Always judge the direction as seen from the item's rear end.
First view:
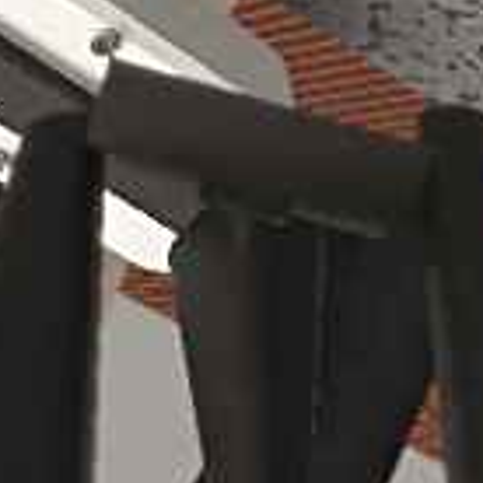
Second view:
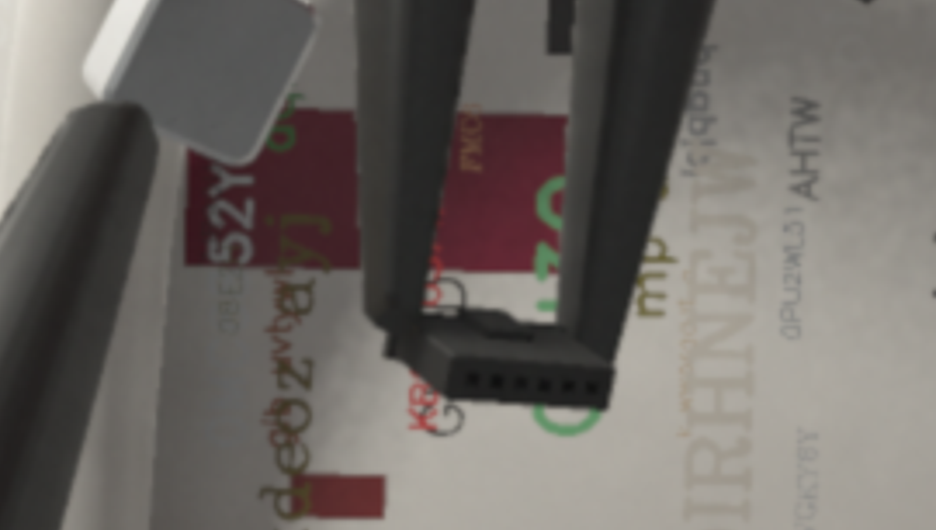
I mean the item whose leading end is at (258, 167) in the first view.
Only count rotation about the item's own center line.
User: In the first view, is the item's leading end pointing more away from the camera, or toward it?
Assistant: Away
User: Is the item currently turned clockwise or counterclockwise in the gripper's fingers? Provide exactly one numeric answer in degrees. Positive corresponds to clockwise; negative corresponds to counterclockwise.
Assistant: +17
